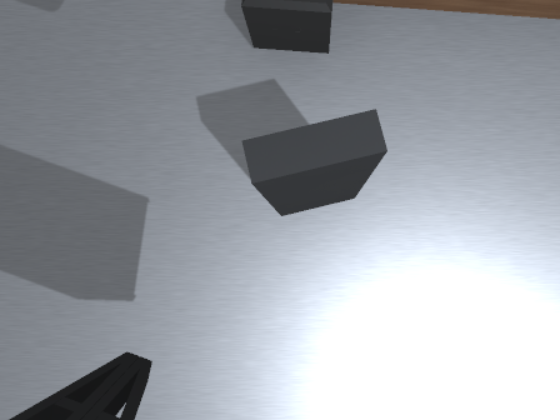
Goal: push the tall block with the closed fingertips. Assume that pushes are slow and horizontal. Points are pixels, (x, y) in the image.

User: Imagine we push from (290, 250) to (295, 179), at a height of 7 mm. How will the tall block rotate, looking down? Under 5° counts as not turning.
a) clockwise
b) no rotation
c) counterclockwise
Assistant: a
